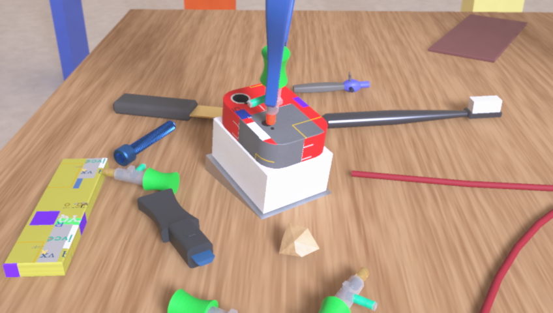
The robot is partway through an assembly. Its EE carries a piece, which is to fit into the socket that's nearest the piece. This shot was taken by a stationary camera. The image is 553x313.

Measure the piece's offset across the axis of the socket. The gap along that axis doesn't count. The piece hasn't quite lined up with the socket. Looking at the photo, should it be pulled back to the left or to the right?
It should be pulled back to the left.
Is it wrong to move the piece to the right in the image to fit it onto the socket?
Yes
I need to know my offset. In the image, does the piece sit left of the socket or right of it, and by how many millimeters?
Right of it, 2.1 mm
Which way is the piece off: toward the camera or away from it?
Toward the camera, 3.3 mm.
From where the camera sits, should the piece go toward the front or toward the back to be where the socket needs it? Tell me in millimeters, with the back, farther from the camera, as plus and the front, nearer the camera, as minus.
+3.3 mm
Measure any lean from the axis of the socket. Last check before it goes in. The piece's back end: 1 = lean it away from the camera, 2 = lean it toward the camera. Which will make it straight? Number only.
1
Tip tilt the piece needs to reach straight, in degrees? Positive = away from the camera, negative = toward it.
-11°
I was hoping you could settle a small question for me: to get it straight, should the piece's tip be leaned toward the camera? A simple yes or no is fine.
Yes
